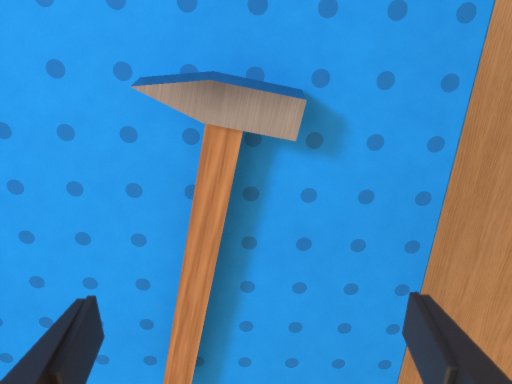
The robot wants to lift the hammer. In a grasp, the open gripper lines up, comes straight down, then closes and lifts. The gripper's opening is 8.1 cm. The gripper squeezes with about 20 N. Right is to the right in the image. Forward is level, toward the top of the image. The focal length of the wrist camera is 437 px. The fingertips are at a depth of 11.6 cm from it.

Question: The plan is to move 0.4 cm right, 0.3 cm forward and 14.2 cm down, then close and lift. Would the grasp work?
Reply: Yes.
